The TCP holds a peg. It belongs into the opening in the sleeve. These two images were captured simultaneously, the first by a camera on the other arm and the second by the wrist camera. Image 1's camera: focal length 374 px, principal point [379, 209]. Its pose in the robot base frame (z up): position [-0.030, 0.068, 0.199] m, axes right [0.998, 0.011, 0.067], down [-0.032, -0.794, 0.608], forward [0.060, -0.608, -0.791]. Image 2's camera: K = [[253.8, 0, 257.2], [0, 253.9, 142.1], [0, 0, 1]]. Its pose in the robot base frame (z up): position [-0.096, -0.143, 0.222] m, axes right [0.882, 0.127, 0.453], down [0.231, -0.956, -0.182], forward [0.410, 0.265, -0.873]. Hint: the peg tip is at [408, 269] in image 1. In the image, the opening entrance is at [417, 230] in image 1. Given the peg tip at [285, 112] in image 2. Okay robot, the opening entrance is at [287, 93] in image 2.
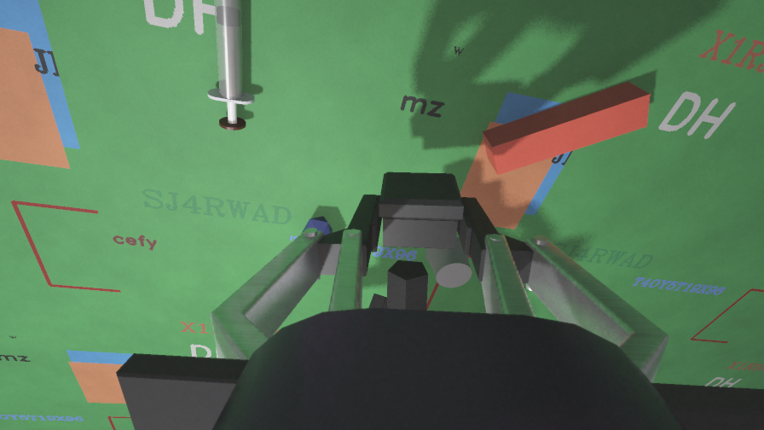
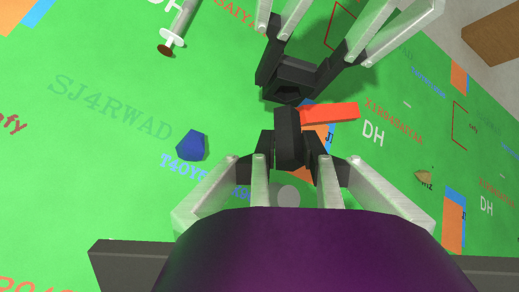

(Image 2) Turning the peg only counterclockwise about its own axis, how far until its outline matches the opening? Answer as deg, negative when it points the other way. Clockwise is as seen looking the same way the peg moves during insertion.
-24
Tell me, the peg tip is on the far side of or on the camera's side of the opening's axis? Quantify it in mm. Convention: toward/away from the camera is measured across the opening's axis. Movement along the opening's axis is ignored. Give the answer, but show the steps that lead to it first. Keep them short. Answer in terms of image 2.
Image 2: leading end at [285, 112], opening at [287, 93]
Image 1: leading end at [408, 269], opening at [417, 230]
Let g be the gap along the axis, d the offset away from image 2's camera, and s the offset to the right in image 2
s ≈ -2.0 mm
In image 2 it looks 13.9 mm out along the axis: 0.81 g + 0.58 d = 13.9
In image 1 it looks 19.4 mm out along the axis: 0.86 g - 0.46 d + 0.2 s = 19.4
Solving: g = 20.5 mm, d = -4.7 mm
Answer: camera's side, 4.7 mm
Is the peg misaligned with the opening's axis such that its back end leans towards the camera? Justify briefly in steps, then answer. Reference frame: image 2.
If it were straight, the peg would be seen about 59° from end-on
It's seen about 53° from end-on
Its back end leans 59 - 53 = 6° towards the camera, so its leading end points away from the camera
Answer: yes
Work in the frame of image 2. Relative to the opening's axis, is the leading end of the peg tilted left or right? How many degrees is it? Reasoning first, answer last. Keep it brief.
Leading end at [285, 112]
30 mm back along its center line: [287, 148]
If it were straight, that would be at [285, 149]
The difference has a component of 2.4 px right
At about 1.46 px/mm, that's 2.4 / 1.46 = 1.6 mm
Its back end leans asin(1.6 / 30) = 3° that way, so its leading end points left
Answer: left, 3°
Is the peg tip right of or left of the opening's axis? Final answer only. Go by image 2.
left
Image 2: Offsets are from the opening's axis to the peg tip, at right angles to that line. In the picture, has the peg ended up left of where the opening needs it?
Yes
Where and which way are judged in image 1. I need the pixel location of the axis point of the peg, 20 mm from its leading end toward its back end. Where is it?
[407, 303]
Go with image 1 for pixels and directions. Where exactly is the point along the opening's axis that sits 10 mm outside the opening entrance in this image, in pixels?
[416, 248]
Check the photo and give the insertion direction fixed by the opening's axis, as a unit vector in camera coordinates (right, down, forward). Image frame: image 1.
[0.00, -0.89, -0.46]
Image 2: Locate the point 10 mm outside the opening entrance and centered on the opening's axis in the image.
[287, 104]
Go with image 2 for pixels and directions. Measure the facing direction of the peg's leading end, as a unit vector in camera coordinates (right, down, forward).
[0.00, -0.86, 0.50]
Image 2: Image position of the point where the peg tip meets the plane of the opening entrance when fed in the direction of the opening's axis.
[285, 90]
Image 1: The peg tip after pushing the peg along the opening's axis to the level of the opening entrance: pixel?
[409, 234]
